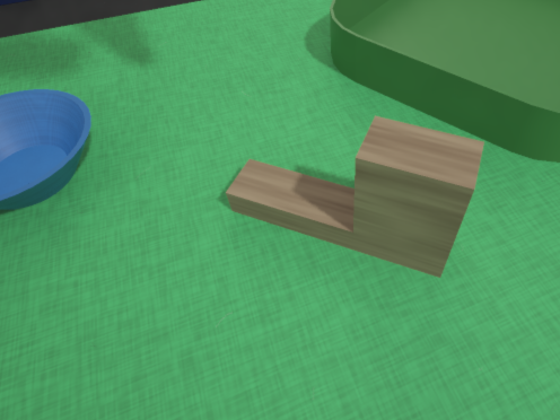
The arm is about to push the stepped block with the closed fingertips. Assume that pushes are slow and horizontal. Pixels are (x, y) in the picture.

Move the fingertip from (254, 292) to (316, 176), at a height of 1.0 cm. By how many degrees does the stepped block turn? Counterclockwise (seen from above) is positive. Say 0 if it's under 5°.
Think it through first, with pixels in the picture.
In the picture, it goes mostly up.
The center of mass is at (376, 202). Projected to the push's height, it's at (374, 222).
The push's line passes left of the center of mass.
Pushing up, left of the center of mass, turns it clockwise.
Answer: -35
